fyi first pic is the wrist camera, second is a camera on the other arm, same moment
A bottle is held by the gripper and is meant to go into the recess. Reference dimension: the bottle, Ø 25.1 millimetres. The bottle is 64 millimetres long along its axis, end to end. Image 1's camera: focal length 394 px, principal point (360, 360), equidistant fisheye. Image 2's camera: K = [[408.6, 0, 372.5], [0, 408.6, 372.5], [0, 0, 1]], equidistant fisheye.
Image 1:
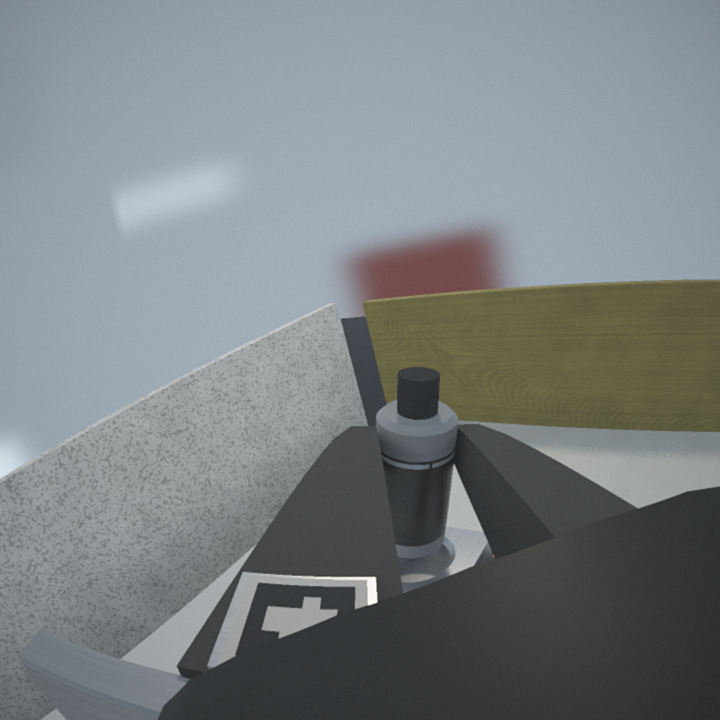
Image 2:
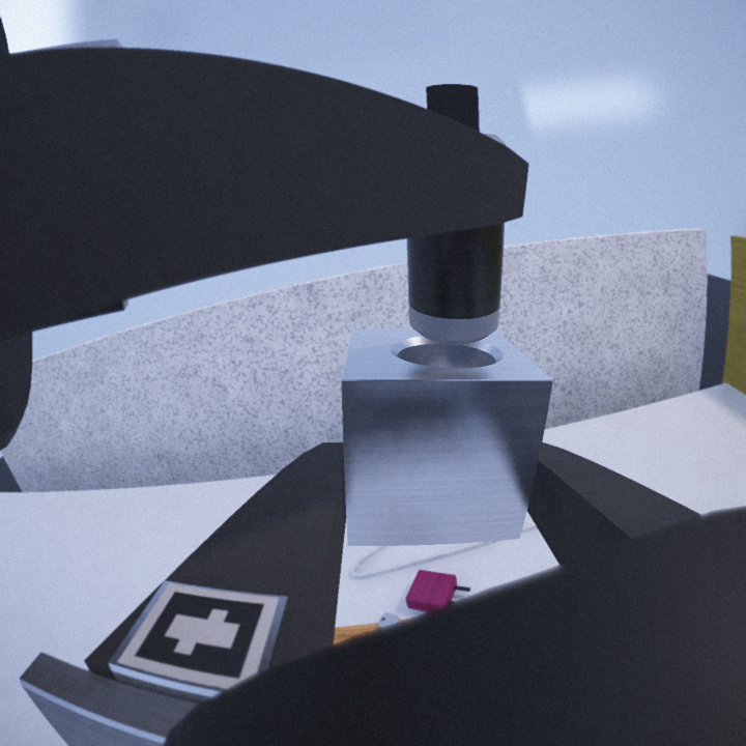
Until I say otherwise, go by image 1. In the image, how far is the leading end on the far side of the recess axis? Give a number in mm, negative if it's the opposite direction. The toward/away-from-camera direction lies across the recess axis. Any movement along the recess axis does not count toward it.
2.2
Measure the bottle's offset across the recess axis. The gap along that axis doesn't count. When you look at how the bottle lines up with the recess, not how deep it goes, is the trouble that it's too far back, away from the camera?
Yes
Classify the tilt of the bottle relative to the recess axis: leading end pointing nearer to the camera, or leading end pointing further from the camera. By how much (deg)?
further, 9.0°
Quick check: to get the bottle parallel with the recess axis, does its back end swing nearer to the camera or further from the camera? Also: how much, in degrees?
further, 9.0°
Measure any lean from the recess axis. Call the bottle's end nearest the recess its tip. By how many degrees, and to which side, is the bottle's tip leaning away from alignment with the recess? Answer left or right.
7.6 degrees, left
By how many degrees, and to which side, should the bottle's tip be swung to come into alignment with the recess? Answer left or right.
7.6 degrees, right
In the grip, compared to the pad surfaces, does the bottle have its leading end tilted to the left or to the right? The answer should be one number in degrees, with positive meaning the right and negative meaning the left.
0.9
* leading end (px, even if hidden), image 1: (410, 538)
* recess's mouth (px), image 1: (412, 554)
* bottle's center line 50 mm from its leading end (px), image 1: (417, 417)
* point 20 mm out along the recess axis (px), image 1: (407, 510)
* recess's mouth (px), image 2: (447, 350)
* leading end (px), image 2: (453, 327)
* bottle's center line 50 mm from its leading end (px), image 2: (454, 142)
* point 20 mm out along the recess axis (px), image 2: (450, 278)
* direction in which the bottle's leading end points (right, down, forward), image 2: [0.06, 0.86, 0.51]
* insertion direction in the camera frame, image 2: [0.00, 0.94, 0.33]
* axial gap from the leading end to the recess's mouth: 6.3 mm
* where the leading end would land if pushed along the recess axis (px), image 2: (452, 348)
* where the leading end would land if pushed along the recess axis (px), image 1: (411, 551)
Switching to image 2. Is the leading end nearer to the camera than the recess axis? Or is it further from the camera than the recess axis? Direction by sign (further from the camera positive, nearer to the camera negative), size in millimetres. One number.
1.6
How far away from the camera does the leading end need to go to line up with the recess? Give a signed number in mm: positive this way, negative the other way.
-1.6
